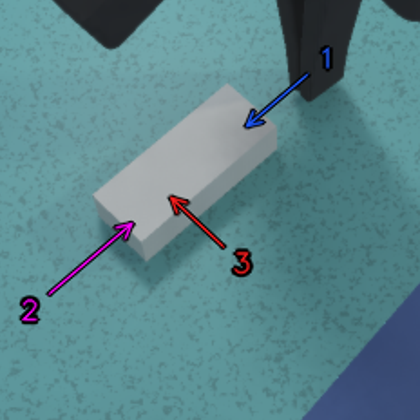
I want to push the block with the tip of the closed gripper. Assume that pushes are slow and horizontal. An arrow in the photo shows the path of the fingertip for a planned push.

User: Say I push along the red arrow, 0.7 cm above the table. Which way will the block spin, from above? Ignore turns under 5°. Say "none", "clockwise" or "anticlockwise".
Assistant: clockwise
